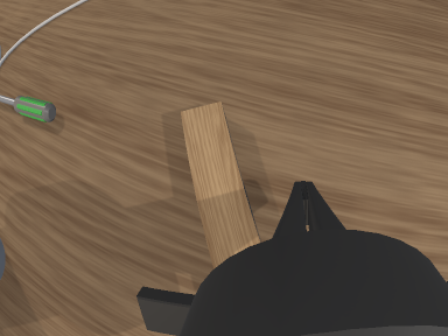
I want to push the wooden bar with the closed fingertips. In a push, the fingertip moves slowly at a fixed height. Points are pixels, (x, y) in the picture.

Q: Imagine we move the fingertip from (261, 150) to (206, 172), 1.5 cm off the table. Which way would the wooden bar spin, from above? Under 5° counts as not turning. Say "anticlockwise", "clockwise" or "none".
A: anticlockwise
